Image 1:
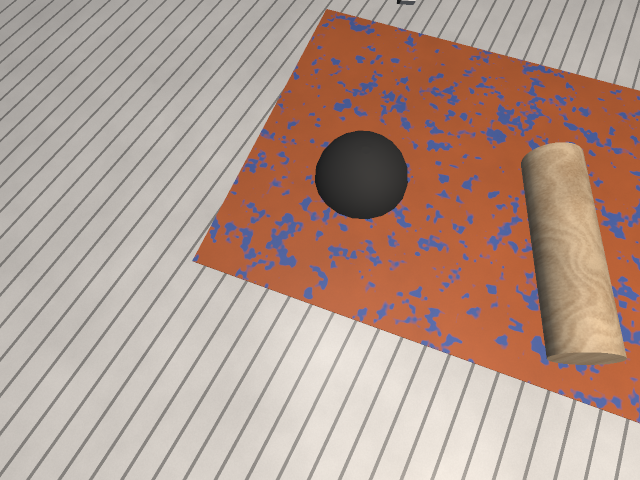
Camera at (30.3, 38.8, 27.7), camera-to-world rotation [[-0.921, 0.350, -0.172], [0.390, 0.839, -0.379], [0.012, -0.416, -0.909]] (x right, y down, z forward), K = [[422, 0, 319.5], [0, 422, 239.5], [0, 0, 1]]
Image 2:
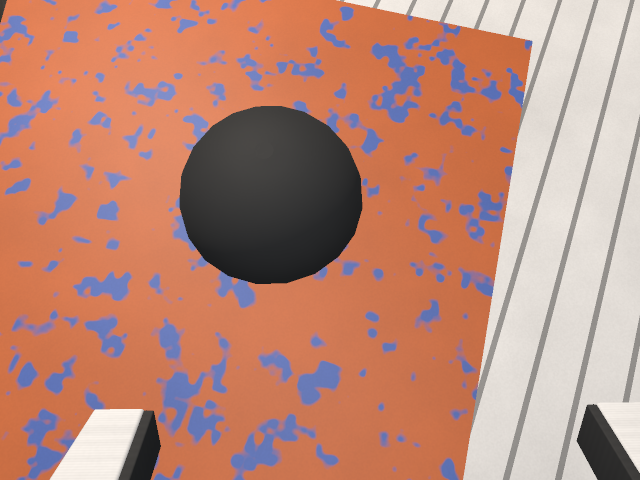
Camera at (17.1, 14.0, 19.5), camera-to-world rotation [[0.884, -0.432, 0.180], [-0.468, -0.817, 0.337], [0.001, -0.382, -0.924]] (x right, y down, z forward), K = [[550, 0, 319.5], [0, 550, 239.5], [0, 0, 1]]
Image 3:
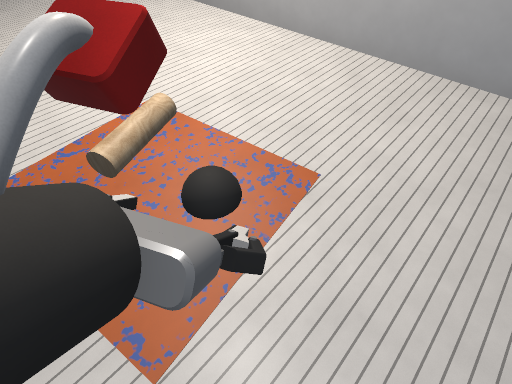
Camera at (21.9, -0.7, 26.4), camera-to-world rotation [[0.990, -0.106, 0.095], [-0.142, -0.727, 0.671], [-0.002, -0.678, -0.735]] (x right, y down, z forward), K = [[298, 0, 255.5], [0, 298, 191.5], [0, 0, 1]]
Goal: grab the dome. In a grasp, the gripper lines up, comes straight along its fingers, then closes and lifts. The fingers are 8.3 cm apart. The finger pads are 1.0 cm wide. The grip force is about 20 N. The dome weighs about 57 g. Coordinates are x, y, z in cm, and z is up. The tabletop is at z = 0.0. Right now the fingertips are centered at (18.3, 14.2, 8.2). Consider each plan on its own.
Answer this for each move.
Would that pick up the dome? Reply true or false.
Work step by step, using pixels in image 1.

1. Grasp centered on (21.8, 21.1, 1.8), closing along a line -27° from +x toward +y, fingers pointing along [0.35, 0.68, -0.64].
Open fingertips: (272, 142) and (382, 150)
Their height above the table: 1.8 cm
Way in: a finger hits the dome at (383, 137).
Answer: false

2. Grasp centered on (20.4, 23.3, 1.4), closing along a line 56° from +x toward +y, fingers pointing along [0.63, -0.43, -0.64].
Open fingertips: (347, 214) and (365, 122)
Their height above the table: 1.4 cm
Way in: clear.
The fingers overlap it by 2.9 cm from their tips.
Width at the pads: 6.7 cm
Once gripped, the pads press on it about 25° from head-on.
Weight: about 57 g
Center of mass: (362, 168)
The pads can hold that.
Answer: true
